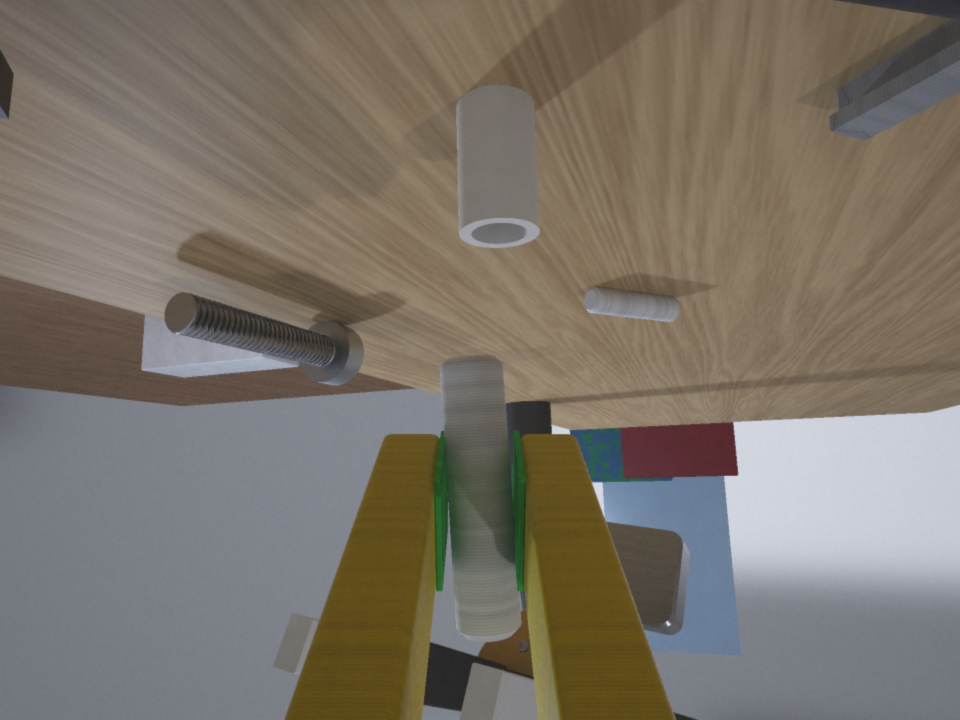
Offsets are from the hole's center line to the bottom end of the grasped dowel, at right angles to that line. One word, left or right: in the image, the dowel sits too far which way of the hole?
left

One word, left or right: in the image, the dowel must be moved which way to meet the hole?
right

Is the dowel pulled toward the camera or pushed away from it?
pulled

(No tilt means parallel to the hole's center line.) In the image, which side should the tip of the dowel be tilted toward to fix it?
Right

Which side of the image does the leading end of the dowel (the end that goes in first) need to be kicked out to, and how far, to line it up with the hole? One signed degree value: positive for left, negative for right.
-2.3°

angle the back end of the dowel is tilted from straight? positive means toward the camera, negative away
-5.3°

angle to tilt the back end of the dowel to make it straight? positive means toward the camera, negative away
+5.3°

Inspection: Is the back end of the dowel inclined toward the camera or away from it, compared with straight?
The back end is inclined 5.3° away from the camera.
